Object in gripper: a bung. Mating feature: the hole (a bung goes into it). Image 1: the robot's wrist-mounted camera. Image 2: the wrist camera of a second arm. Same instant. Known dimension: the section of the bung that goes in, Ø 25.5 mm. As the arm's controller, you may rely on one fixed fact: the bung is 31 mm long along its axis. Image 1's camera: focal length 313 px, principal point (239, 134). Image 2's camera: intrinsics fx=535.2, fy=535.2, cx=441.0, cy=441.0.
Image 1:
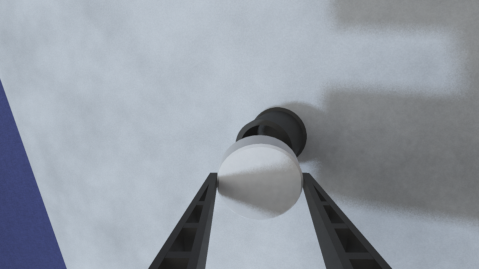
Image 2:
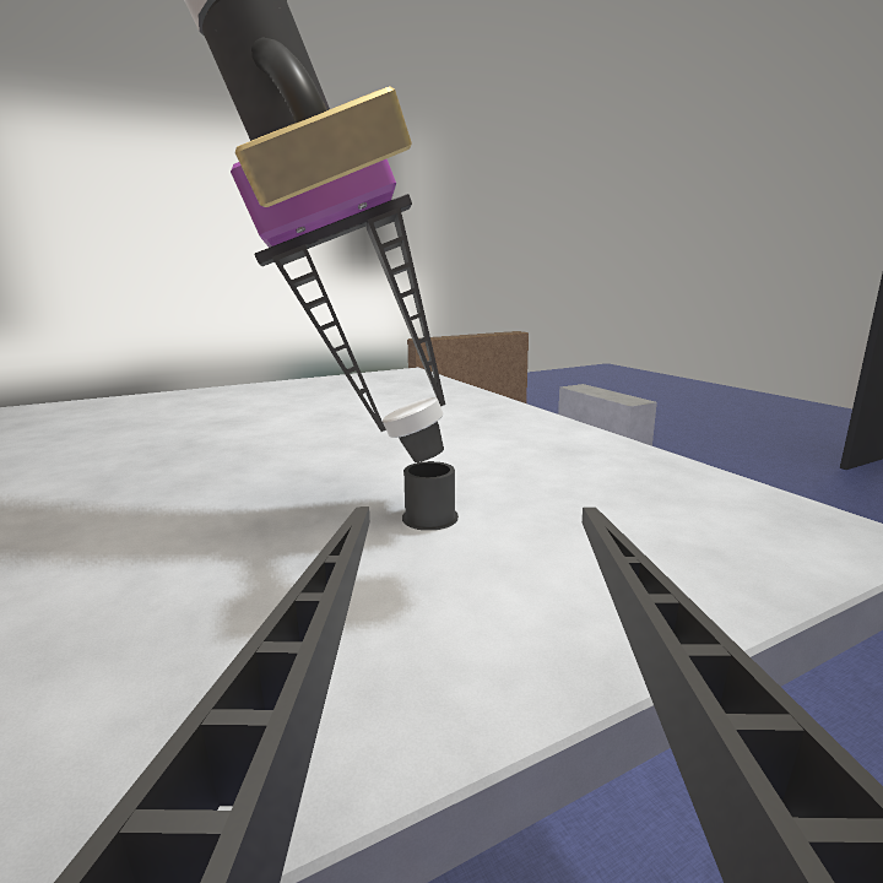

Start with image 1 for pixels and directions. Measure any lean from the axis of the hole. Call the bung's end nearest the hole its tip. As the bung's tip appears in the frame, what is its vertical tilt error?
Tip tilted up
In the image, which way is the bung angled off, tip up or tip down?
Tip up
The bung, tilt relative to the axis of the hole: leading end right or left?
Left
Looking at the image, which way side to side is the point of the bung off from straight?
Left
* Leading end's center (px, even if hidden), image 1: (257, 154)
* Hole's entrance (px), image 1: (262, 148)
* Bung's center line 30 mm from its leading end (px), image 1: (259, 183)
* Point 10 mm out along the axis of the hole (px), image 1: (257, 154)
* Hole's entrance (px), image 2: (429, 469)
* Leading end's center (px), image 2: (428, 454)
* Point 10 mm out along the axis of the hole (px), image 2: (428, 454)
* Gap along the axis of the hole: 0.97 cm
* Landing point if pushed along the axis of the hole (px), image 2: (429, 469)
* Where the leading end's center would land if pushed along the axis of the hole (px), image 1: (262, 149)
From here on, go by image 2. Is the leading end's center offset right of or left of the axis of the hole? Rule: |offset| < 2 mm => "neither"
neither
